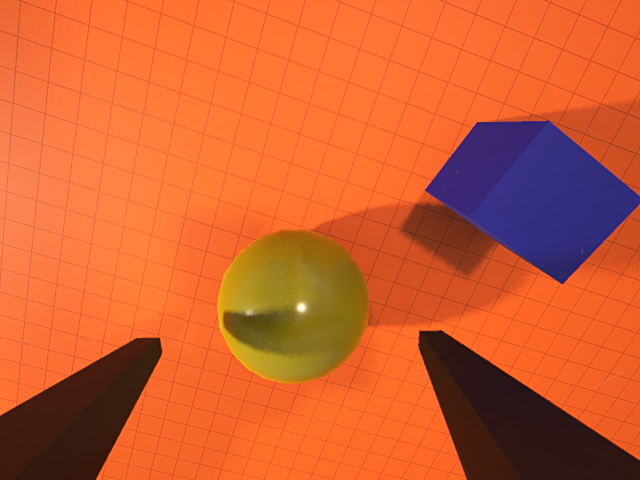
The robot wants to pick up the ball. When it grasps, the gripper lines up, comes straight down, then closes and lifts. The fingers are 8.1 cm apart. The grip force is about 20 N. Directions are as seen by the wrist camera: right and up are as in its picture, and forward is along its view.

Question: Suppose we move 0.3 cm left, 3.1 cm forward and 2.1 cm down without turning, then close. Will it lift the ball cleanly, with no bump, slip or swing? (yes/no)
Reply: no

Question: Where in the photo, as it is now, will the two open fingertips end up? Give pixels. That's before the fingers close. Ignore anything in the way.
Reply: (187, 374) and (390, 369)
